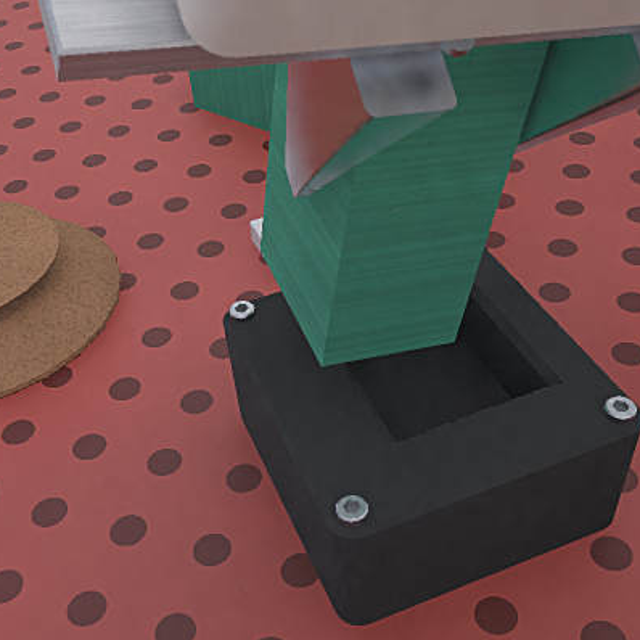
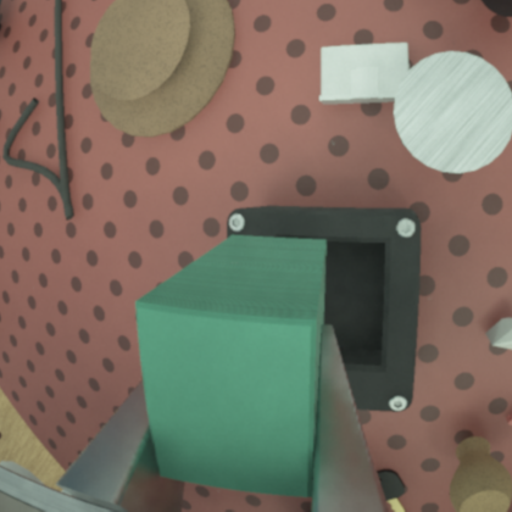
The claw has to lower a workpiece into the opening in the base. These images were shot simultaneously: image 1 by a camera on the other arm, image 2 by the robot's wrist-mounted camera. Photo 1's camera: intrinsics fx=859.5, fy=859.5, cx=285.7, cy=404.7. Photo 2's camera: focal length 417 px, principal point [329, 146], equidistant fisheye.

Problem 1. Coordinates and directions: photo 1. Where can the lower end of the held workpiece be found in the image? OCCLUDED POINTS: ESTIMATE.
[352, 297]
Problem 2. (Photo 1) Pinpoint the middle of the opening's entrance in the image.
[424, 341]
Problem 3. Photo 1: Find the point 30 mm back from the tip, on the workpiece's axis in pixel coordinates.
[374, 183]
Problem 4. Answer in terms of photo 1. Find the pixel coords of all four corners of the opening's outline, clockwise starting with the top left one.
[312, 307], [448, 263], [551, 379], [395, 435]
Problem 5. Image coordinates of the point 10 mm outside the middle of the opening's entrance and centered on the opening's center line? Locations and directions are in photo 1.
[425, 309]
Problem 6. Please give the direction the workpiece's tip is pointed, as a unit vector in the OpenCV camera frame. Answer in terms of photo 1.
[-0.09, 0.68, 0.72]
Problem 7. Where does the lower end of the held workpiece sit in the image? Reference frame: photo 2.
[278, 295]
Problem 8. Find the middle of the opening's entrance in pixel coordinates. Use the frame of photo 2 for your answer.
[330, 305]
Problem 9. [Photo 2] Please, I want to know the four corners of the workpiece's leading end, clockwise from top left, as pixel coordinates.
[235, 237], [323, 241], [320, 348], [236, 342]
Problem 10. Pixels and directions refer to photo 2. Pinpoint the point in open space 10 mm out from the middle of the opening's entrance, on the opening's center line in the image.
[325, 313]
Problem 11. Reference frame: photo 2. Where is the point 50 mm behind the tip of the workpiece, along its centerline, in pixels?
[249, 360]
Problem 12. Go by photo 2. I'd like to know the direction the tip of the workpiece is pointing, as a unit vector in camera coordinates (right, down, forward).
[0.02, 0.04, 1.00]
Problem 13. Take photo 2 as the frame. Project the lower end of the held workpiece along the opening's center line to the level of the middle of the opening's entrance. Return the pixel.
[290, 286]
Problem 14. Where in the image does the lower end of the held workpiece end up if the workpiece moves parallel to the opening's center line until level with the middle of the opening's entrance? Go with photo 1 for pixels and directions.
[354, 344]
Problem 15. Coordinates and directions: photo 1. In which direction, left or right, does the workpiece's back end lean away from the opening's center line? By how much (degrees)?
right, 10.6°
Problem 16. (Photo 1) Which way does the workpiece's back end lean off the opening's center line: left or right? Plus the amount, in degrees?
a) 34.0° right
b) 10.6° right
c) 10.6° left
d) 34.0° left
b
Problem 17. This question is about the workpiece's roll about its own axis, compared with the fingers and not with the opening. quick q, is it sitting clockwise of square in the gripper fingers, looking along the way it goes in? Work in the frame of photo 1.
yes
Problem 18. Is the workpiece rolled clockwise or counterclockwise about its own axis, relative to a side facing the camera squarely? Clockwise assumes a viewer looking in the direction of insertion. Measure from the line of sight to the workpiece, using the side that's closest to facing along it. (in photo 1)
counterclockwise
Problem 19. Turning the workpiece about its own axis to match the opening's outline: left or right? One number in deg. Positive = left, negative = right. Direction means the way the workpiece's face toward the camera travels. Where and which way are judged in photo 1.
-1.5
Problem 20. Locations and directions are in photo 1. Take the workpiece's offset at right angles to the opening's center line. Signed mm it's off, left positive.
16.7 mm
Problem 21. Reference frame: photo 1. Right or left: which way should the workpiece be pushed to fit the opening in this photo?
It should be pushed to the right.
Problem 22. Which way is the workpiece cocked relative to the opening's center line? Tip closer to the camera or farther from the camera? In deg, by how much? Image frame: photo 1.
closer, 0.9°
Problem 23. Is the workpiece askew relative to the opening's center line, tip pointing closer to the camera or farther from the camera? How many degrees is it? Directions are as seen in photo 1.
closer, 0.9°
